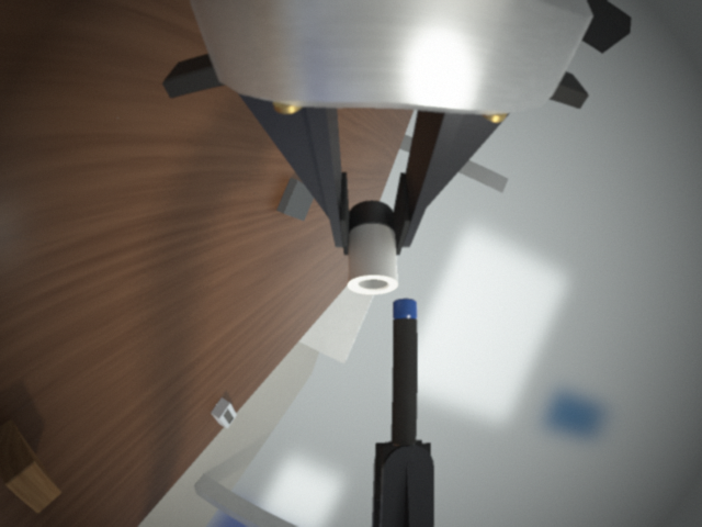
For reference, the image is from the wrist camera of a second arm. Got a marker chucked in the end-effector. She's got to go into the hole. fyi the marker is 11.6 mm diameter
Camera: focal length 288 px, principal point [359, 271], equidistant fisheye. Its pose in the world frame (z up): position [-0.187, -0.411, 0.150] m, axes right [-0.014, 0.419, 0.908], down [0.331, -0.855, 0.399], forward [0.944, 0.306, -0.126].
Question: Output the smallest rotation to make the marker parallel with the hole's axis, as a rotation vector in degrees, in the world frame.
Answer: [-1, -2, -6]
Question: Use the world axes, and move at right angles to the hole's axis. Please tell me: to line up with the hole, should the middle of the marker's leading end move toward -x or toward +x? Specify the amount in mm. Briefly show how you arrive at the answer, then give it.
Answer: Move to the right ≈ -13.8 mm, along [-0.13, 0.42, 0.90]
Move away from the viewer ≈ -19.2 mm, along [0.99, -0.03, 0.15]
x: -13.8 × -0.13 + -19.2 × 0.99 = -17.2 mm
=> 17.2 mm -x
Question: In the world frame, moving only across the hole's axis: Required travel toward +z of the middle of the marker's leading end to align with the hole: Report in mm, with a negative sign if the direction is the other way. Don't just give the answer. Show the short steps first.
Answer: Move to the right ≈ -13.8 mm, along [-0.13, 0.42, 0.90]
Move away from the viewer ≈ -19.2 mm, along [0.99, -0.03, 0.15]
z: -13.8 × 0.9 + -19.2 × 0.15 = -15.3 mm
=> -15.3
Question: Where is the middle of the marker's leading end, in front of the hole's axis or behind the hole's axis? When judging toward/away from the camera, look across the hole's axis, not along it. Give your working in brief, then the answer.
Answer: Leading end at [404, 300], hole at [372, 285]
Gap along the axis ≈ 0.7 mm
Pushed straight in, it lands at [404, 299]
Its miss has a component of 14.9 px away from the viewer
Scale that way ≈ 0.78 px/mm
Offset = 14.9 / 0.78 = 19.1 mm
=> behind
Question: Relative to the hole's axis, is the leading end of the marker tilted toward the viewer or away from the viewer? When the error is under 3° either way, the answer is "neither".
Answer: toward
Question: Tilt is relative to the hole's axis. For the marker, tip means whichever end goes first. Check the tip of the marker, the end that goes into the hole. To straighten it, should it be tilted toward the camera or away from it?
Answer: Away from it
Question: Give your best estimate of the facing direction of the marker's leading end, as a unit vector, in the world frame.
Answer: [-0.02, 0.92, -0.40]
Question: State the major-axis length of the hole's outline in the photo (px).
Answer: 30
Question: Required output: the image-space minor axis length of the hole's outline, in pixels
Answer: 11
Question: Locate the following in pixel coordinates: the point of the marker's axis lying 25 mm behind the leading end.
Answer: [405, 353]
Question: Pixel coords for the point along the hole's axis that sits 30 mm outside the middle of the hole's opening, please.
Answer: [373, 358]
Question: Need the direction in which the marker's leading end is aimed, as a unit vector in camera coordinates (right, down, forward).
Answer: [0.02, -0.95, 0.32]
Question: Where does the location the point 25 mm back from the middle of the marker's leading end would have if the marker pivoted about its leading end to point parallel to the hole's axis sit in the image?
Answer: [407, 353]
